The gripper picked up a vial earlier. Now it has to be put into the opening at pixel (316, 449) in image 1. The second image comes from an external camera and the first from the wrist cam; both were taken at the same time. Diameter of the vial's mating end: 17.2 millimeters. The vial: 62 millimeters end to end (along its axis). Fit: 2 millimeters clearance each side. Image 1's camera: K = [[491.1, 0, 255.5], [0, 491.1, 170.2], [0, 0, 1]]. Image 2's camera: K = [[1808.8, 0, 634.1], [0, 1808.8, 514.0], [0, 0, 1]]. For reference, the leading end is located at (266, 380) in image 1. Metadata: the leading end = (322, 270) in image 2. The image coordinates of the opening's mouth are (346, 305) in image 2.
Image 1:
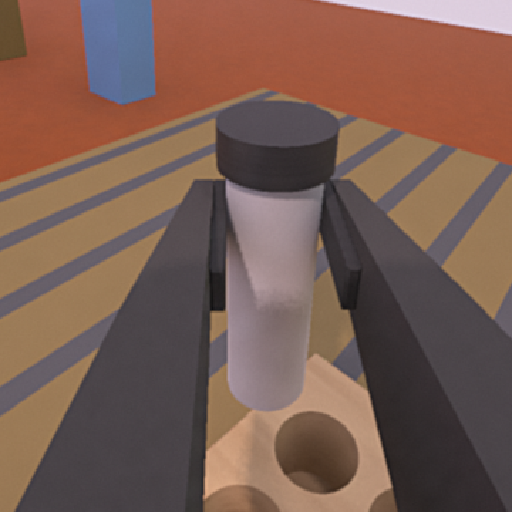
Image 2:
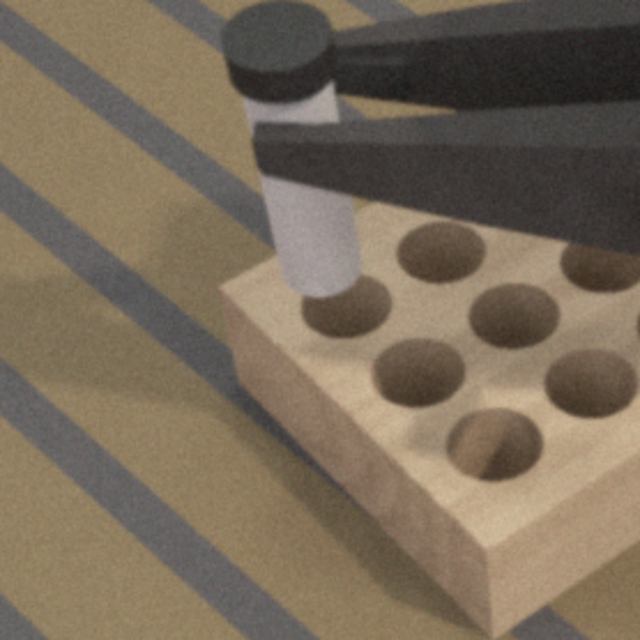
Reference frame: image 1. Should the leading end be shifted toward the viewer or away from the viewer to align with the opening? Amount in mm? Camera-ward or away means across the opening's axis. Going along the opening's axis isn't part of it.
3.0 mm away
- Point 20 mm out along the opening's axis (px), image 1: (326, 396)
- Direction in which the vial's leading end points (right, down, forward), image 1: [-0.02, 0.89, 0.46]
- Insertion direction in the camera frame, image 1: [-0.06, 0.88, 0.47]
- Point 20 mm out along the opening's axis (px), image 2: (336, 241)
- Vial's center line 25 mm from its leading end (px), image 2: (305, 183)
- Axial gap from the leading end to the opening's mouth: 25.1 mm
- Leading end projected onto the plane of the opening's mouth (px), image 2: (335, 351)
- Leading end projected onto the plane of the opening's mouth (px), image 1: (259, 448)
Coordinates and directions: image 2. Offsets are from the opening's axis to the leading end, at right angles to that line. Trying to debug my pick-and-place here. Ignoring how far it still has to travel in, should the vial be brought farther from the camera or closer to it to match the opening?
Farther
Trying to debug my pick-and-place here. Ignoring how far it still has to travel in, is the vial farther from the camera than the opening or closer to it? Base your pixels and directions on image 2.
Closer
